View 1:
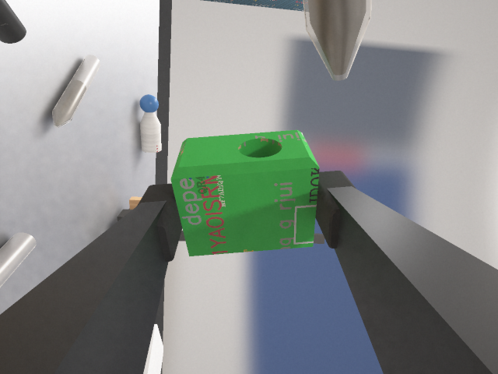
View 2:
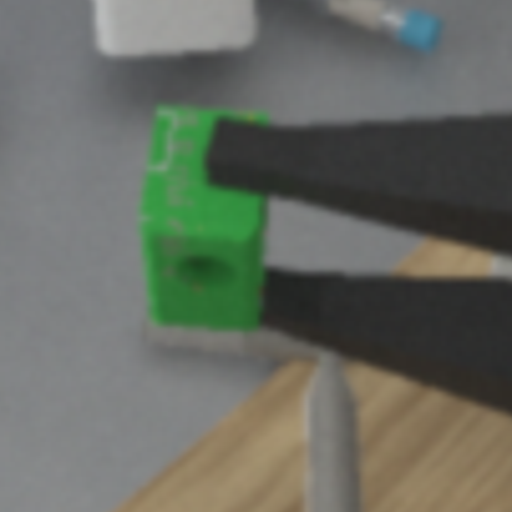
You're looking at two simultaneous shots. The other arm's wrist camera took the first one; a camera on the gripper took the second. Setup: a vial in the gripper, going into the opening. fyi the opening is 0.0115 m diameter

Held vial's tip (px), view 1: (339, 77)
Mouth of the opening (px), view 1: (260, 147)
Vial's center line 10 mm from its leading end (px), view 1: (336, 6)
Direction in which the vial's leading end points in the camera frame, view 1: [0.23, 0.76, 0.61]
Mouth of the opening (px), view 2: (205, 273)
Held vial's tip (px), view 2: (329, 353)
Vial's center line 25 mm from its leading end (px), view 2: (335, 496)
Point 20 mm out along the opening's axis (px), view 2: (193, 365)
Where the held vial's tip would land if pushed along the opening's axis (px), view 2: (335, 245)
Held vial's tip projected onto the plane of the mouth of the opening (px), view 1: (327, 193)
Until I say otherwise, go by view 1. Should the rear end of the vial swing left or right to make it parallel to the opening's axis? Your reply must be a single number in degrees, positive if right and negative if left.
9
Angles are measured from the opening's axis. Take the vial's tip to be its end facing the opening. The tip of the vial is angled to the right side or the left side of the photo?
It is angled to the right side.
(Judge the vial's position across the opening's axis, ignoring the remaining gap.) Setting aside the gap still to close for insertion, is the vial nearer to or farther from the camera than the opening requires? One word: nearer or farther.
nearer
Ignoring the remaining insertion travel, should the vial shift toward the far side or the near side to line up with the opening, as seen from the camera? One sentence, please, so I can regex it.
It should shift toward the far side.
